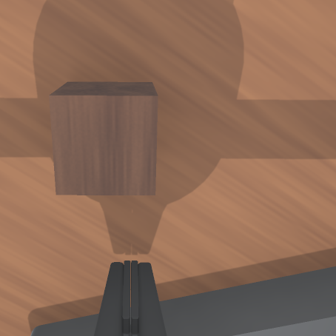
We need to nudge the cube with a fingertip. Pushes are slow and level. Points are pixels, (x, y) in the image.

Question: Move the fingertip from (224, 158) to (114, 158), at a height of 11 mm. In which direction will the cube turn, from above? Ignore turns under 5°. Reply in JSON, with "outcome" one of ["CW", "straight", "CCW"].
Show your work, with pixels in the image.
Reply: In the image, it goes mostly left.
The center of mass is at (108, 134).
The push's line passes below the center of mass.
Pushing left, below the center of mass, turns it clockwise.
Answer: {"outcome": "CW"}
